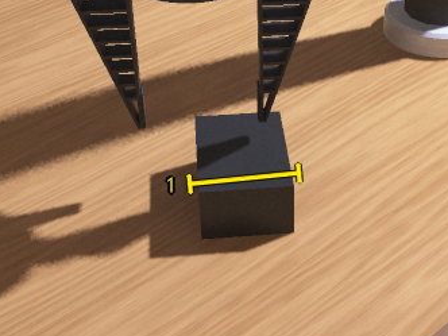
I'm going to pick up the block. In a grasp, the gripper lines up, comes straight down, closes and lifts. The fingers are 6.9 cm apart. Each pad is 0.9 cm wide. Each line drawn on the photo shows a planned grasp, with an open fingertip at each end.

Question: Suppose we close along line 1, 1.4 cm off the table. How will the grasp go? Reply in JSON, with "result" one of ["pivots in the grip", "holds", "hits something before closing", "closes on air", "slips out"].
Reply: {"result": "holds"}
